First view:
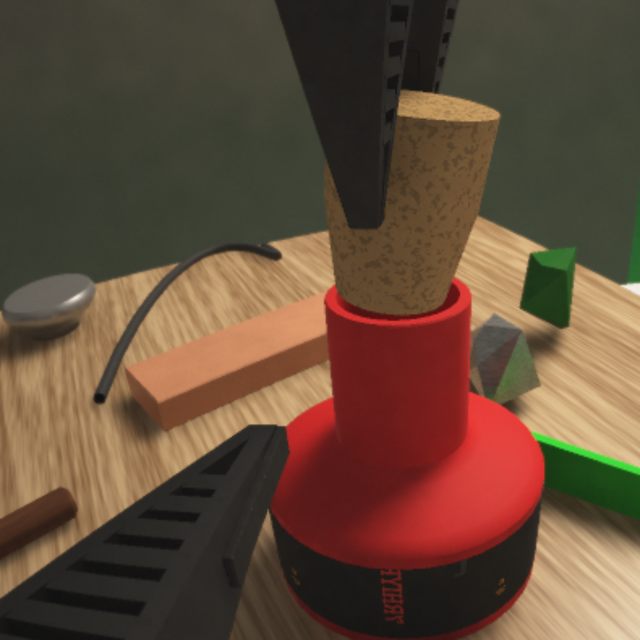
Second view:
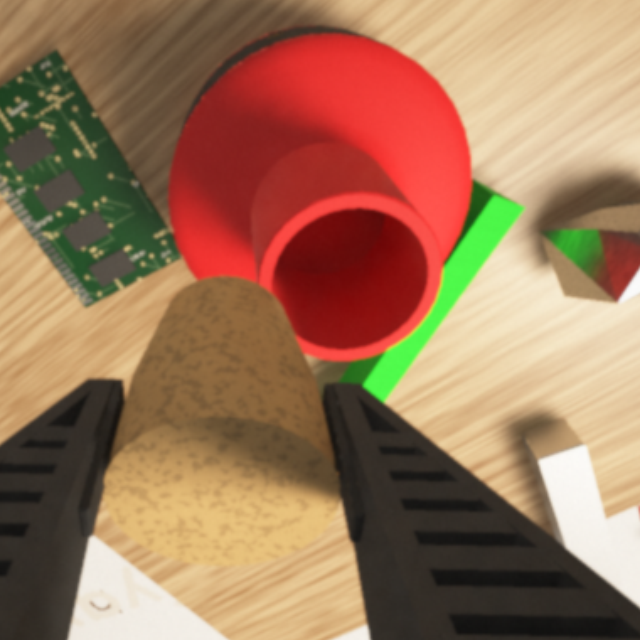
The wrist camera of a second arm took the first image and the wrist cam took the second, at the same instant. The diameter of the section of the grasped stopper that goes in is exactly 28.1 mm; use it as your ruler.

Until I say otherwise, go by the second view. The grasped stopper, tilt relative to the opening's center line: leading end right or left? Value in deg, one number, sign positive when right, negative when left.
2
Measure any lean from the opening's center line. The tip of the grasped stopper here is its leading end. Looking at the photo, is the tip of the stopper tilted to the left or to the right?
To the right.
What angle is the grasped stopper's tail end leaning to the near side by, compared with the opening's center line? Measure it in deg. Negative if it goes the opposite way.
-8
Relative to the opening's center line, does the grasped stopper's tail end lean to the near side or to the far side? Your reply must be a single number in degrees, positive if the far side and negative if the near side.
8
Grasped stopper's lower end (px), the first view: [391, 289]
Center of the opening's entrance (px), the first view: [397, 293]
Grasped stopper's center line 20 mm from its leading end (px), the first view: [403, 190]
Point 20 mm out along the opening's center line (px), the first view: [395, 209]
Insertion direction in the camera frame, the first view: [-0.02, 0.84, 0.54]
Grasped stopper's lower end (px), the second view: [224, 328]
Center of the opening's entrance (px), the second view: [349, 283]
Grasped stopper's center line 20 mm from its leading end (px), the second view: [223, 410]
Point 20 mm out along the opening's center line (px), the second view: [370, 337]
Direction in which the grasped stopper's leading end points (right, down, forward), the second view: [0.02, -0.63, 0.78]
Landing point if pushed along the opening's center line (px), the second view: [225, 300]
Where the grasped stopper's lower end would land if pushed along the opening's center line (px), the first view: [392, 339]
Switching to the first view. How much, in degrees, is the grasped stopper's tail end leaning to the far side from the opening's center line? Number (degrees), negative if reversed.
-2
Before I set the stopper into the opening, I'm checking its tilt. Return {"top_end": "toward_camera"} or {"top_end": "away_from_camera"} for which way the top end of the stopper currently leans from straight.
{"top_end": "toward_camera"}
